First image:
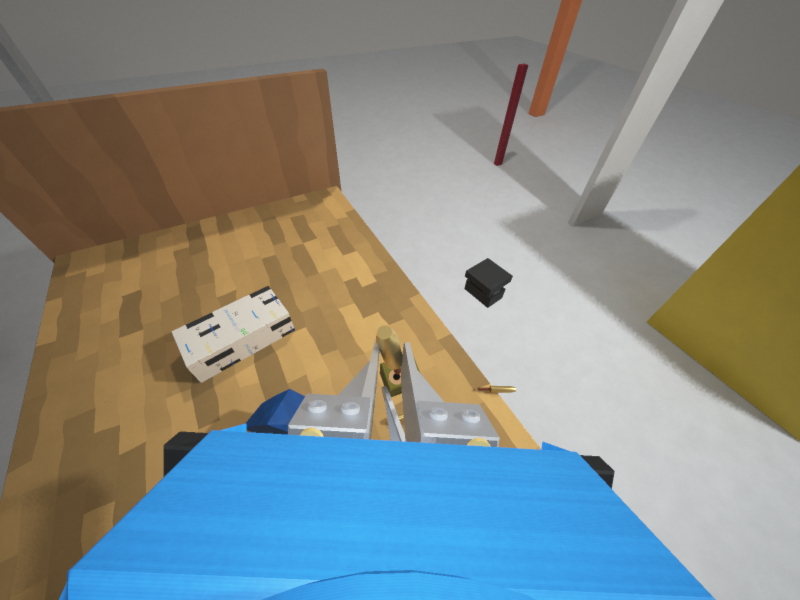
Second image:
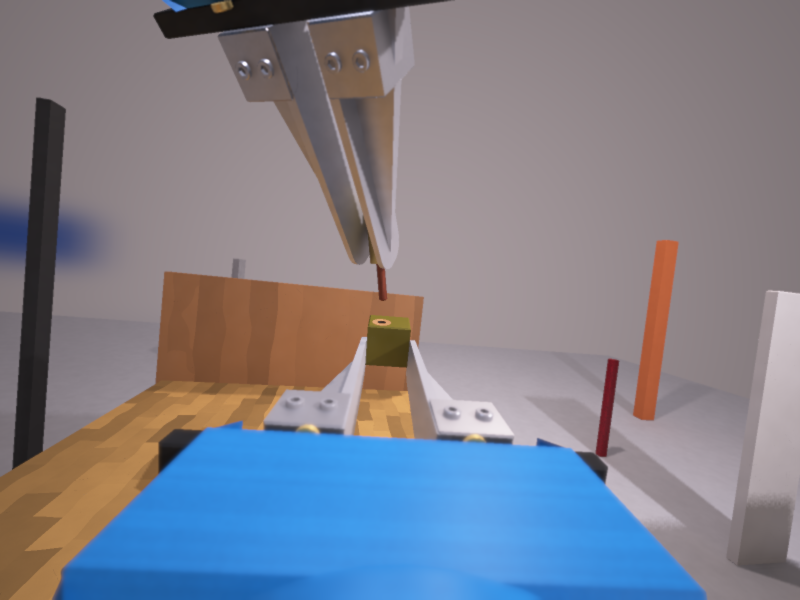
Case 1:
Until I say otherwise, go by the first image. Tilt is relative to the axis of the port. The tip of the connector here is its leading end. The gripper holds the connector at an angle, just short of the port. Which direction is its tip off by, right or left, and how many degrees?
Right, 9 degrees
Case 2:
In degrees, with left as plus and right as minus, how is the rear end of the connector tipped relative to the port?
+9°
